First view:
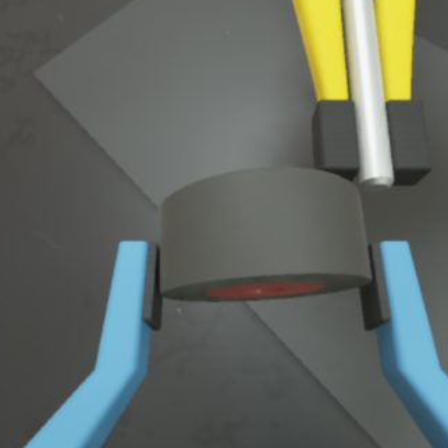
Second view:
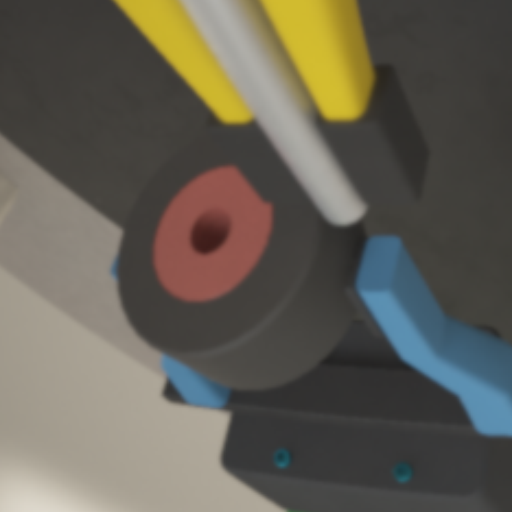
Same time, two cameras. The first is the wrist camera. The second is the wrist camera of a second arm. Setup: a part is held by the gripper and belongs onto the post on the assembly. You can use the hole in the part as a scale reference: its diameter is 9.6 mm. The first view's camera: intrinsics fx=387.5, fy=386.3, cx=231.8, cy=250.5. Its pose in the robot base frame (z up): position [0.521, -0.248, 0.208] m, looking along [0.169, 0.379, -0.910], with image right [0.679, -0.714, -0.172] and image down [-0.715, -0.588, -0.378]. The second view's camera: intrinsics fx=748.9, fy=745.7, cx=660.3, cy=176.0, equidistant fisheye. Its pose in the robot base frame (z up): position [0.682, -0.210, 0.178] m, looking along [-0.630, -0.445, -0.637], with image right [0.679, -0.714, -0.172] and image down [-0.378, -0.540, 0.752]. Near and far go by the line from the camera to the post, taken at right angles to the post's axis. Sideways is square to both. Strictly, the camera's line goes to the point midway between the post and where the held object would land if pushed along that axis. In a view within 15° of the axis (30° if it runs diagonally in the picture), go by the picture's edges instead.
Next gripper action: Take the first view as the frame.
Tilt the part's back end 3° to the left and 3° toward the viewer, pivoting on its leading end. Move the part 29.4 mm to the right and 9.1 mm away from the viewer. Then slide it straight on.
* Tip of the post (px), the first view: (376, 188)
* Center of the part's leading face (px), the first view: (257, 207)
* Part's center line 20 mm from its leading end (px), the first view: (264, 288)
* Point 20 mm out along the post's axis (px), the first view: (384, 264)
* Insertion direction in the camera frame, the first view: [0.00, -0.97, 0.26]
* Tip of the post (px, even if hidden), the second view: (348, 206)
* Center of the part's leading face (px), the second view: (210, 230)
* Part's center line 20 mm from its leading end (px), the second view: (263, 275)
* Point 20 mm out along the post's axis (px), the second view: (386, 260)
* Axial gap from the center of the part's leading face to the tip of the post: 6.1 mm
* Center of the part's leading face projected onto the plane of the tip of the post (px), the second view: (194, 213)
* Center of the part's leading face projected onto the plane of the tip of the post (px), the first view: (257, 185)
